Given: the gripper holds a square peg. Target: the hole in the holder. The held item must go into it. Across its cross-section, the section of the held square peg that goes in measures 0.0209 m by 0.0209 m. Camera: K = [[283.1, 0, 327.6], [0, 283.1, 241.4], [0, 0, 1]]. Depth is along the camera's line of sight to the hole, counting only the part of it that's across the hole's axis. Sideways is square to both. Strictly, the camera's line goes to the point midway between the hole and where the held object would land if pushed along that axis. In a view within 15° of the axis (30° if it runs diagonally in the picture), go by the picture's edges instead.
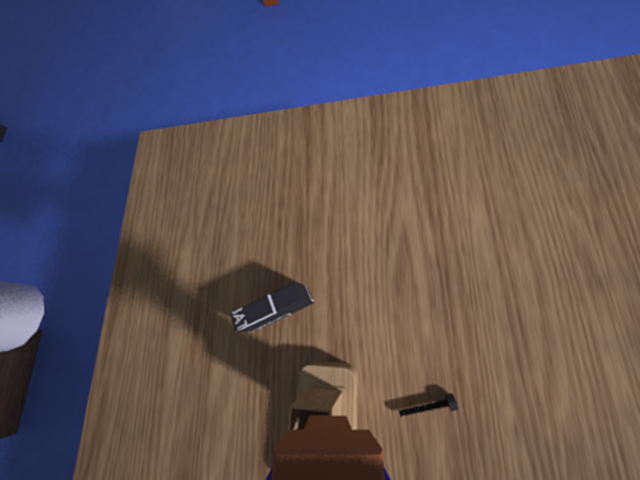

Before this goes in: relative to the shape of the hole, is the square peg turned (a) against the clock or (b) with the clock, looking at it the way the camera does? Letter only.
a
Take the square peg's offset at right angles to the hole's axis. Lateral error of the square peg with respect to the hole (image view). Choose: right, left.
Right
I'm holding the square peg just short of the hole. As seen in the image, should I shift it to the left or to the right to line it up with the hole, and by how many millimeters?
To the left, 10.4 mm
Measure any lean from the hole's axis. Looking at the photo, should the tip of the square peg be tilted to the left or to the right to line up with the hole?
To the right.
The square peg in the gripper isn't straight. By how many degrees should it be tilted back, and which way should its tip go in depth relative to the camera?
13°, tip toward the camera
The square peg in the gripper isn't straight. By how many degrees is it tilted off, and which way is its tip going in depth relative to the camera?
13°, tip away from the camera
